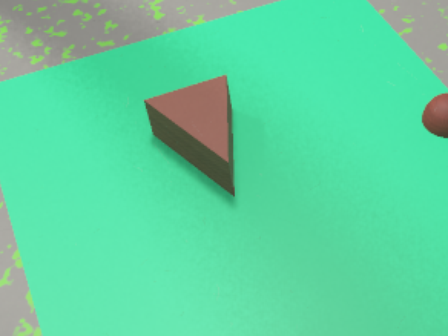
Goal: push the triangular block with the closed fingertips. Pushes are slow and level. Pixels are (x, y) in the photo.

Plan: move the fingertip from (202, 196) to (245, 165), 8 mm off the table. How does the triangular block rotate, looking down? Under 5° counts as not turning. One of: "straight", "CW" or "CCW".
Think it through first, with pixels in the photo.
In the photo, it goes mostly right.
The center of mass is at (202, 128). Projected to the push's height, it's at (204, 136).
The push's line passes below the center of mass.
Pushing right, below the center of mass, turns it counterclockwise.
Answer: CCW
